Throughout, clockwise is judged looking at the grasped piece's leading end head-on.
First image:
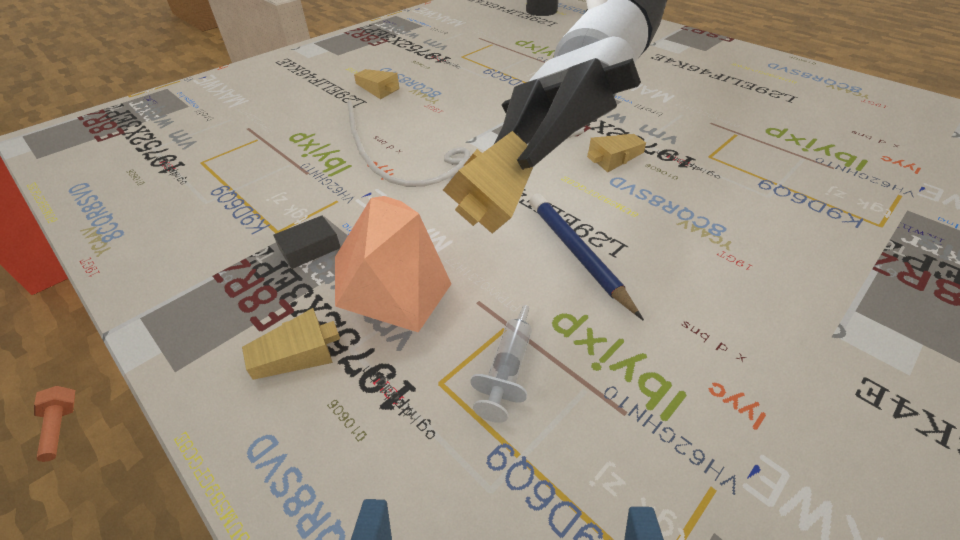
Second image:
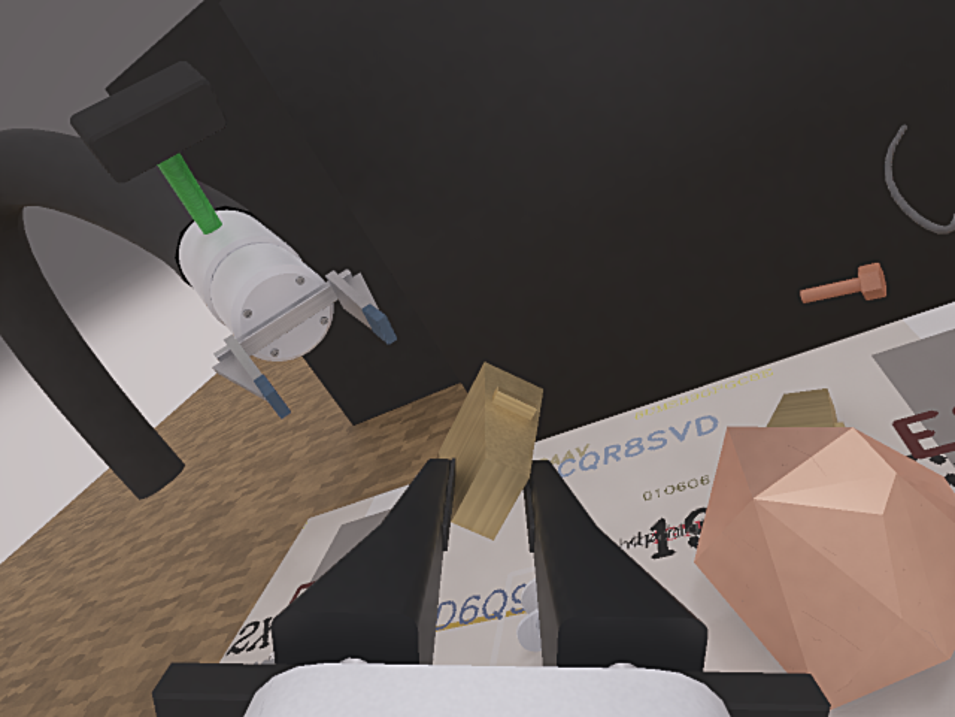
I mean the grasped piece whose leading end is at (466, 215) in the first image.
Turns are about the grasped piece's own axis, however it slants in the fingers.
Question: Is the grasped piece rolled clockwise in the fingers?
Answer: no
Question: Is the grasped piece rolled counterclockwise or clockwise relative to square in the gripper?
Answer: counterclockwise
